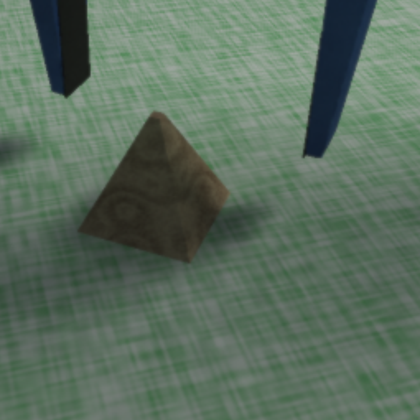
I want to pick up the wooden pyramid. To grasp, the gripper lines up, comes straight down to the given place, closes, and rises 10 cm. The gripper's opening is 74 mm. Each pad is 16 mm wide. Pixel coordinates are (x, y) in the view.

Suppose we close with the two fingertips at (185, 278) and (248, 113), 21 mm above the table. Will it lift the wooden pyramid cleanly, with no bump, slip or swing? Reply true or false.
false
